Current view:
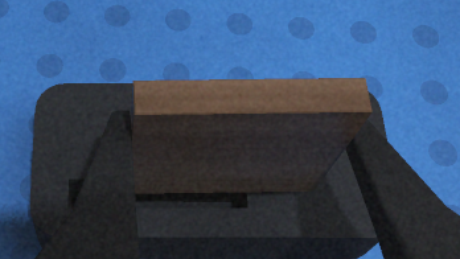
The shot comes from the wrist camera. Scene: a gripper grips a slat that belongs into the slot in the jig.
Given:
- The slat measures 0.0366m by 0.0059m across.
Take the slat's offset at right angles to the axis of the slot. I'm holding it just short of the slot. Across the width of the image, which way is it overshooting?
To the right.
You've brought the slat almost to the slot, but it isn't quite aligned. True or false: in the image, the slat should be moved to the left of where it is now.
True
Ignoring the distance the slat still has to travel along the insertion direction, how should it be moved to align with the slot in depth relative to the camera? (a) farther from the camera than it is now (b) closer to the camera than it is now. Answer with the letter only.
b
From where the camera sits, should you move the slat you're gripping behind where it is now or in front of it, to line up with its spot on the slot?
In front
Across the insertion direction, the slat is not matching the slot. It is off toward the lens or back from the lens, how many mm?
Back from the lens, 4 mm.
